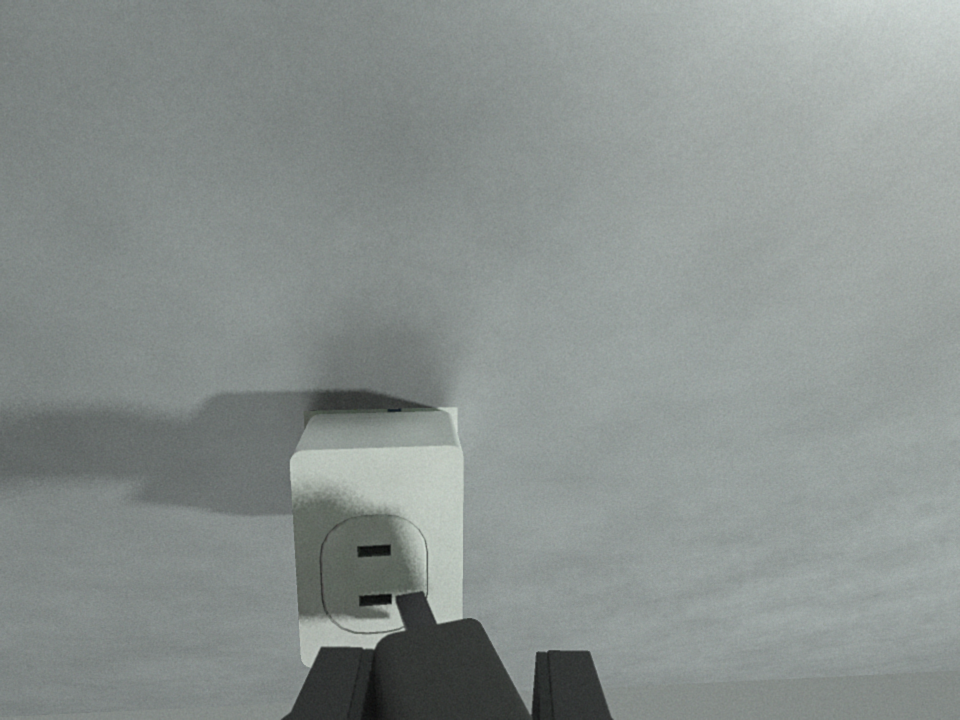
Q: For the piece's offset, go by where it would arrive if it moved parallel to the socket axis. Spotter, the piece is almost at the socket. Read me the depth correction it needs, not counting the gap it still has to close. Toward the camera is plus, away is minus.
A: +6.5 mm
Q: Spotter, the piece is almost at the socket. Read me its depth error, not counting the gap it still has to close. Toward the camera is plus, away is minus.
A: -6.5 mm
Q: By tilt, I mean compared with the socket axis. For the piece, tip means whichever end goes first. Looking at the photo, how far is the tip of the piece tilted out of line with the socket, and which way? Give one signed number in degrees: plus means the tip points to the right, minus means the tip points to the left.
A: -11°
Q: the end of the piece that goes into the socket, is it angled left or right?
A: left
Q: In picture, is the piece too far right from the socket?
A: Yes
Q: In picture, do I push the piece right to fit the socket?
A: No
